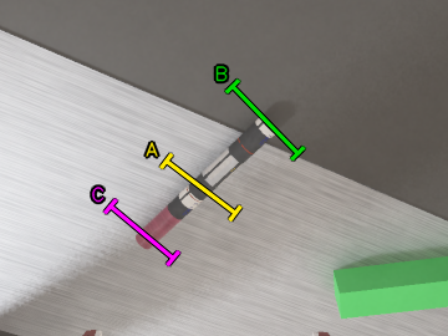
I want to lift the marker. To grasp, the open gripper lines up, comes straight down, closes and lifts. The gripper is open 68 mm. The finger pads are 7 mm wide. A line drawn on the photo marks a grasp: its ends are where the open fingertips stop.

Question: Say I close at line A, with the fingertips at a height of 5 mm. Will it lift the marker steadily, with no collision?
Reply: Yes
